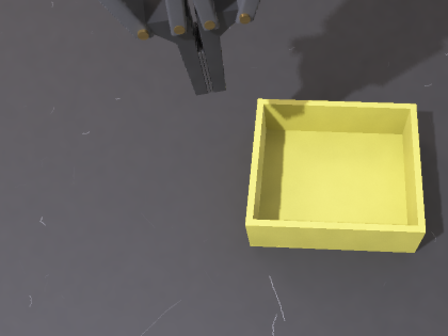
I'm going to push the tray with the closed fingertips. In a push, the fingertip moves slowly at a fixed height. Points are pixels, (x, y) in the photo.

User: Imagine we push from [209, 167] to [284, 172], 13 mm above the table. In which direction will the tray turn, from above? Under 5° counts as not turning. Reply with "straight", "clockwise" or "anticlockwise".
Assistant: straight

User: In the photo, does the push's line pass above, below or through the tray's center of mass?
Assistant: Through it

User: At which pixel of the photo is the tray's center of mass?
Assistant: [333, 177]

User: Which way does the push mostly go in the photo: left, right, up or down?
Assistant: right
